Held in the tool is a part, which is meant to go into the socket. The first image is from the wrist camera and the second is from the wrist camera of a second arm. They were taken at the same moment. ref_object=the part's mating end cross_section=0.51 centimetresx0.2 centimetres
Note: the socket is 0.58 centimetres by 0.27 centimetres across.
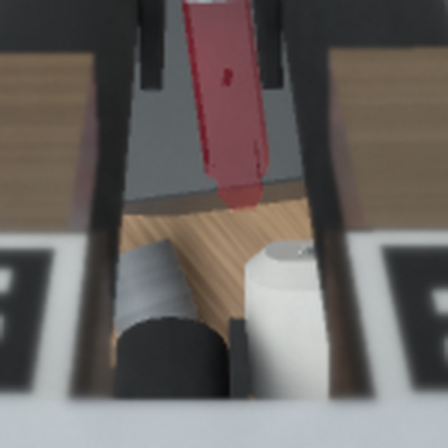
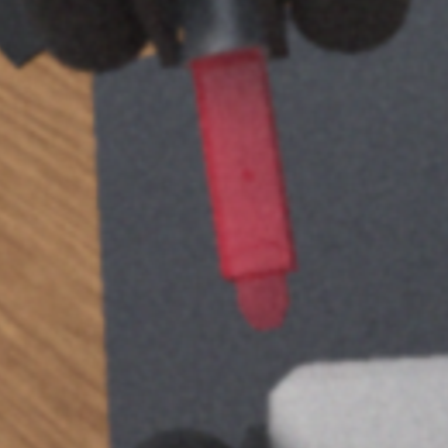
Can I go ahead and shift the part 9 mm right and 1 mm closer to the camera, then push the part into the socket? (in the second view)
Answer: Not yet. Tilt the part's back end 6° right and 11° farther from the camera, pivoting on its tip. Twist it 6° counterclockwise, as seen from its back end. Then make that move, and guide it straight in.
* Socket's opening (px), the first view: [325, 250]
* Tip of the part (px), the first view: [243, 208]
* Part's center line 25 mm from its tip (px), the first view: [217, 12]
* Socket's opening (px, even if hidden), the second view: [363, 369]
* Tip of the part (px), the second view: [269, 328]
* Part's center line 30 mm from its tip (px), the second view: [226, 43]
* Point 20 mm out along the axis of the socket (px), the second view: [354, 184]
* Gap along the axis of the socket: 5 mm
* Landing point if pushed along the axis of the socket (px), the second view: [270, 375]
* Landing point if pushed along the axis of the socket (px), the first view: [244, 250]
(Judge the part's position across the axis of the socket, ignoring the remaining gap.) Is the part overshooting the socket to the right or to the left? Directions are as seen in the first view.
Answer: left
